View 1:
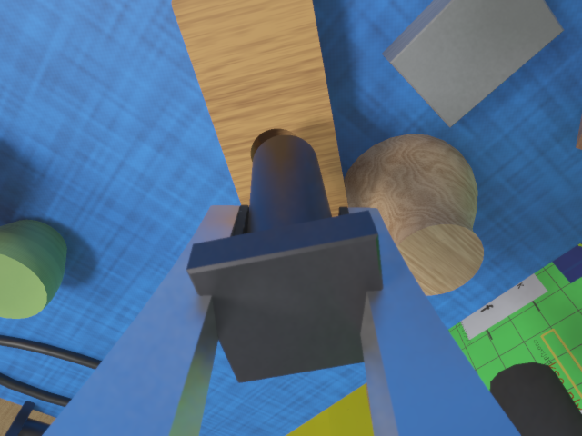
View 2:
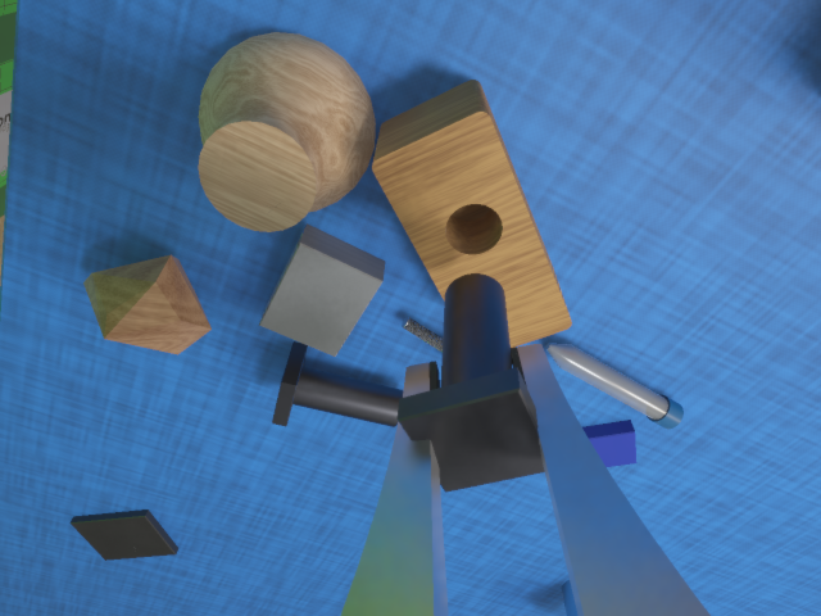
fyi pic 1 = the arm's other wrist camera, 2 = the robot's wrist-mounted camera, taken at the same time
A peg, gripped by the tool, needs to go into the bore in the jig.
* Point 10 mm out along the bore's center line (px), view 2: [475, 244]
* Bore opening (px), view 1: [277, 154]
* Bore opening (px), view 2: [473, 230]
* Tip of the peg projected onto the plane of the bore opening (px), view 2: [469, 253]
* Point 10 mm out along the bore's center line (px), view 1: [277, 167]
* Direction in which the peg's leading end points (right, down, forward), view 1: [-0.05, -0.55, 0.83]
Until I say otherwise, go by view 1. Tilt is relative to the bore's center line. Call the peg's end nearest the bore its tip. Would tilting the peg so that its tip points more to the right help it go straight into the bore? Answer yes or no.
yes
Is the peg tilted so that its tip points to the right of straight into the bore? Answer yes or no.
no
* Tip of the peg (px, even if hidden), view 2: [474, 294]
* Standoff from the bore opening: 26 mm
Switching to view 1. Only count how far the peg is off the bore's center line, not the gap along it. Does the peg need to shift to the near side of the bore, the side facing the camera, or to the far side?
far
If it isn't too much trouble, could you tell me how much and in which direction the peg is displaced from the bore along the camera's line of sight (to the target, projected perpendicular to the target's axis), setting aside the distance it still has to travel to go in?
9 mm toward the camera
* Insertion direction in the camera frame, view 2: [0.03, -0.59, 0.81]
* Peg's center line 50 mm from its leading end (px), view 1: [295, 279]
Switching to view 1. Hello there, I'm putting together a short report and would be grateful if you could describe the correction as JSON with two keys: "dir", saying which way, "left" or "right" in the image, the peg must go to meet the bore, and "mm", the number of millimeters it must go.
{"dir": "left", "mm": 2}
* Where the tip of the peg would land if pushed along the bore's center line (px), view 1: [285, 131]
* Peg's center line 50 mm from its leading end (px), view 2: [478, 414]
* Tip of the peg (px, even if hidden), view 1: [285, 162]
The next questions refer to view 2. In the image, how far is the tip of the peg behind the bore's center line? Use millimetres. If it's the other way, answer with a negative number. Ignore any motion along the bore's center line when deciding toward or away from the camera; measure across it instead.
+9
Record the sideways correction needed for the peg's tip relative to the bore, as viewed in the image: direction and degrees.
Left, 2.9°
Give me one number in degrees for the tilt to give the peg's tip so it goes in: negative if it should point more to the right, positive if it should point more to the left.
+2.9°
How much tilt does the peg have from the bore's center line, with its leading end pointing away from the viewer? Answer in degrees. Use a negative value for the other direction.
-0.1
